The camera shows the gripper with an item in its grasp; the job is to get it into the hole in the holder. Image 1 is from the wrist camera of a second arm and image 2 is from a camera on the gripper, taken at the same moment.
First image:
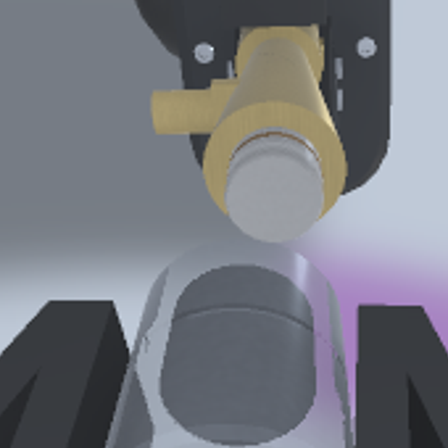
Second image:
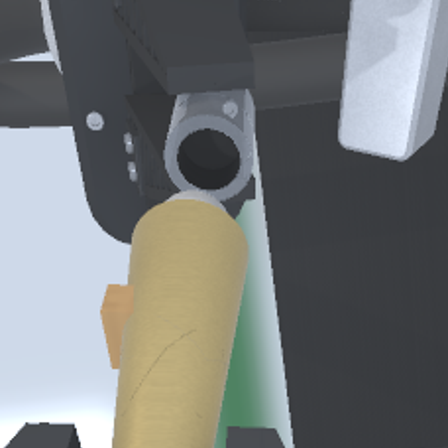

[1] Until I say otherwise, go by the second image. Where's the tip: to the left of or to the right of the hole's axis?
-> Left
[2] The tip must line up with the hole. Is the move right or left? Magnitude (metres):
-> 0.0010 m right
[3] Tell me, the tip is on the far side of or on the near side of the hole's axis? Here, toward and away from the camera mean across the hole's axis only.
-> Near side
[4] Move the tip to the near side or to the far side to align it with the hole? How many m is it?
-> 0.0021 m to the far side
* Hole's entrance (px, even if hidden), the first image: x=243, y=324
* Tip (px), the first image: x=274, y=201
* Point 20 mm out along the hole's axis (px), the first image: x=252, y=222
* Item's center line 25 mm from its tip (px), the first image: x=277, y=125
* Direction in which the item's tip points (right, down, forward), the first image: [0.08, 0.50, -0.86]
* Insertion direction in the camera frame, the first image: [0.08, 0.50, -0.86]
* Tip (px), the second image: x=194, y=222
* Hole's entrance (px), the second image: x=208, y=160
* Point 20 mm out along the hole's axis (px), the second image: x=202, y=214
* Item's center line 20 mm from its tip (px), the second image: x=184, y=297
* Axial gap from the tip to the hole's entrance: 0.0264 m
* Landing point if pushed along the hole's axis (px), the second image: x=205, y=149
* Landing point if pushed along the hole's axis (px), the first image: x=269, y=328
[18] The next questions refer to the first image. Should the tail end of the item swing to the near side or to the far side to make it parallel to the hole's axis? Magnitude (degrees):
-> 0.0°
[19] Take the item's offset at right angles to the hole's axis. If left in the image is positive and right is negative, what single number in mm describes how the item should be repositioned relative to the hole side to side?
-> +2.3 mm
